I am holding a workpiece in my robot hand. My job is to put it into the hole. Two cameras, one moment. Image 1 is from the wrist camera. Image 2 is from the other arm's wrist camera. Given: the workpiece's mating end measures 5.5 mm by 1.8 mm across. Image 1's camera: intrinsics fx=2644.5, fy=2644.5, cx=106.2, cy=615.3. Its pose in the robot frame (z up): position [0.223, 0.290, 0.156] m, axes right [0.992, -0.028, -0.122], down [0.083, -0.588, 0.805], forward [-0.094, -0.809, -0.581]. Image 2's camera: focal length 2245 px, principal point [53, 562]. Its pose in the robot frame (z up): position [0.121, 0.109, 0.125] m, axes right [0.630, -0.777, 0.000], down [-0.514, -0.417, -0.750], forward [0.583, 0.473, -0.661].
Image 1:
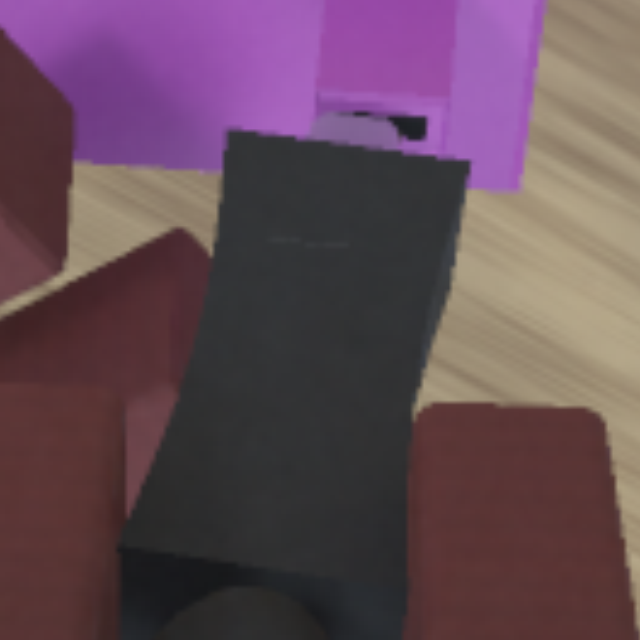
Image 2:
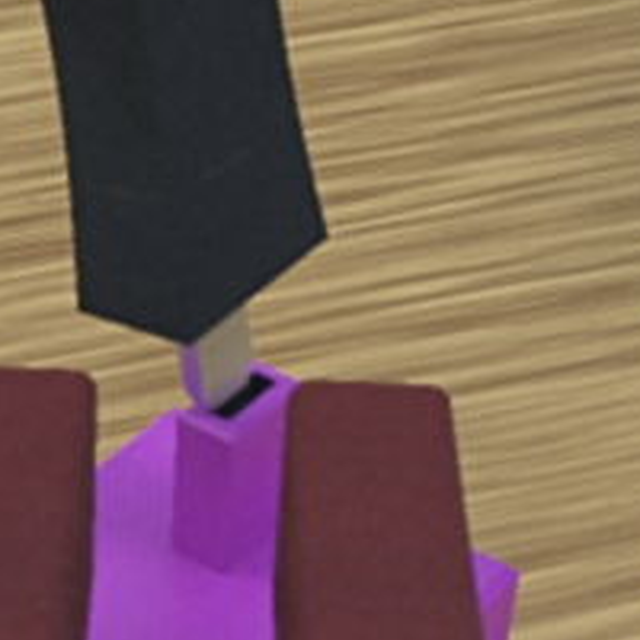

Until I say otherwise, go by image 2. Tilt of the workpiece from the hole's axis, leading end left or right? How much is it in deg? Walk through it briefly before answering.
Leading end at [222, 394]
20 mm back along its center line: [180, 122]
If it were straight, that would be at [238, 129]
The difference has a component of 58.6 px left
At about 16.47 px/mm, that's 58.6 / 16.47 = 3.6 mm
Its rear end leans asin(3.6 / 20) = 10° that way, so its leading end points right
Answer: Right, 10°

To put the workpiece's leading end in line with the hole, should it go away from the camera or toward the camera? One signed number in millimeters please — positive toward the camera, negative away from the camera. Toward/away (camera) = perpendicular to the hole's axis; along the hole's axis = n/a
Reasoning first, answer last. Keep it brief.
Image 2: leading end at [222, 394], hole at [241, 395]
Image 1: leading end at [357, 124], hole at [380, 125]
Let g be the gap along the axis, d the offset away from image 2's camera, and s the offset to the right in image 2
s ≈ -1.3 mm
In image 2 it looks 0.0 mm out along the axis: 0.8 g + 0.6 d = 0.0
In image 1 it looks 0.0 mm out along the axis: 0.69 g - 0.41 d + 0.6 s = 0.0
Solving: g = 0.6 mm, d = -0.8 mm
Answer: -0.8

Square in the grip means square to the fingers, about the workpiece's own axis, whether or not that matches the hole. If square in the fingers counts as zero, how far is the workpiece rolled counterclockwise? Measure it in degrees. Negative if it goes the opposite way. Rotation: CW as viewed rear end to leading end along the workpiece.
-3

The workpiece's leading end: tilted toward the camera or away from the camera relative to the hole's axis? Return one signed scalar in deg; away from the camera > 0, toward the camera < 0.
-3
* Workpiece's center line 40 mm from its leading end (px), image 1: [270, 556]
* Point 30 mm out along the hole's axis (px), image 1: [346, 503]
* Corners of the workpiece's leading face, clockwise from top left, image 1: [326, 111], [390, 120], [387, 137], [324, 128]
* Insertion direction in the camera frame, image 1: [0.12, -0.80, 0.58]
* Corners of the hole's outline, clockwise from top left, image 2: [203, 410], [254, 370], [278, 381], [228, 422]
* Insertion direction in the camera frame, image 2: [0.00, 0.75, 0.66]
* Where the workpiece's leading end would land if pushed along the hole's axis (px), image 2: [221, 402]
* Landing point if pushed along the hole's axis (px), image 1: [358, 116]
